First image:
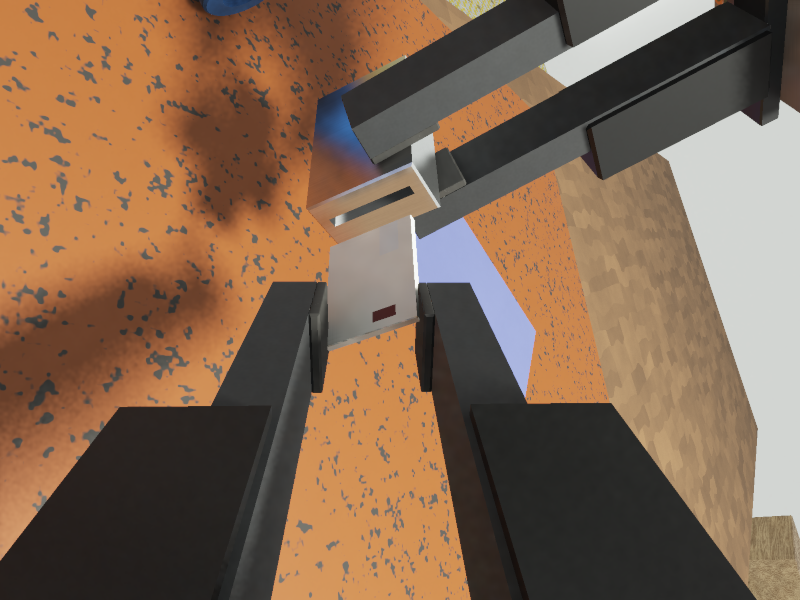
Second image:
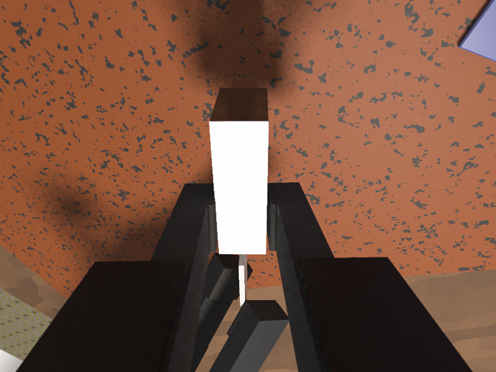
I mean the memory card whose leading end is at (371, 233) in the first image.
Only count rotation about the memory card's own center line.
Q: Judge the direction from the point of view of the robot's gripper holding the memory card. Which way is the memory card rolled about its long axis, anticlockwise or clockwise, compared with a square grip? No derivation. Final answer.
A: anticlockwise
